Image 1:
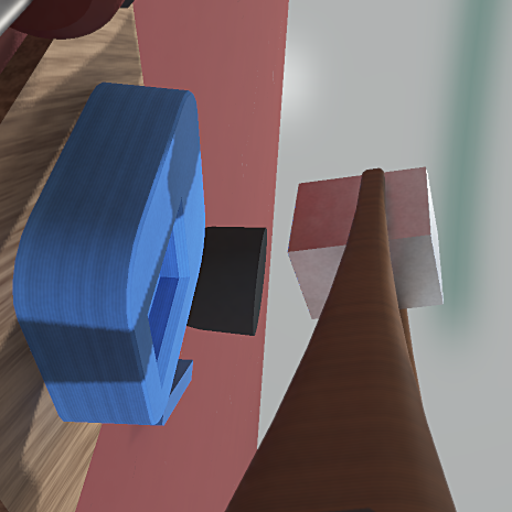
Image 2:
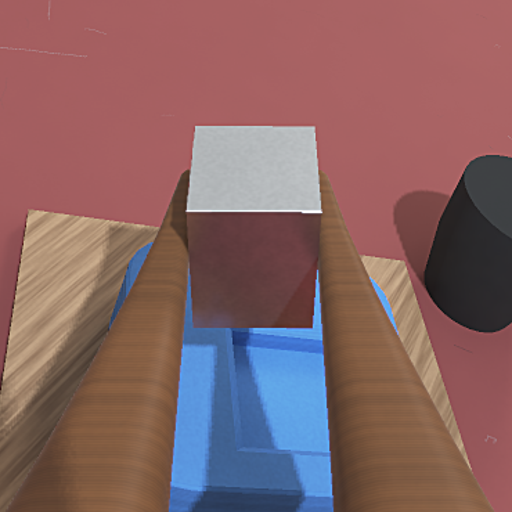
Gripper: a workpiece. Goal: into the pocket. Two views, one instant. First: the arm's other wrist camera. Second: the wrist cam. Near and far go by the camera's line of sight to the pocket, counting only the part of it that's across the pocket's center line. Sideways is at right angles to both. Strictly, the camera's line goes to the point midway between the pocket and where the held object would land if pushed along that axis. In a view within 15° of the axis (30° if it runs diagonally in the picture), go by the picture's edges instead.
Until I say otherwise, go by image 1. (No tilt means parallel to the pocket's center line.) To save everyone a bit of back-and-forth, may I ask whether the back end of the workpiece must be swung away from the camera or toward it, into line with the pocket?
Away

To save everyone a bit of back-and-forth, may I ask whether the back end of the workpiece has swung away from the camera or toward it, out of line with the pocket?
Toward

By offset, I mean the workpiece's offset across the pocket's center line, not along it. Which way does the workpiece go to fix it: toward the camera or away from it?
Away from the camera, 15 mm.

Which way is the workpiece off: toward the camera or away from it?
Toward the camera, 15 mm.

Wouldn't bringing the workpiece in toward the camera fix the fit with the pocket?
No

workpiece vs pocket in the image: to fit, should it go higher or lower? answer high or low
low

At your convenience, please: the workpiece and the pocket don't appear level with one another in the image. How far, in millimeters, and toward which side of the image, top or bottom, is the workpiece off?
Toward the top, 10 mm

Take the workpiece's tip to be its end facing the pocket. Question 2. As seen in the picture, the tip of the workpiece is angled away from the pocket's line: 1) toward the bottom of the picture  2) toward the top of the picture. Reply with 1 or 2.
1

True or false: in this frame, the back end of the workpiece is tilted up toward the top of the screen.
True

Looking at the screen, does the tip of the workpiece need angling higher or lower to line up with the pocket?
Higher
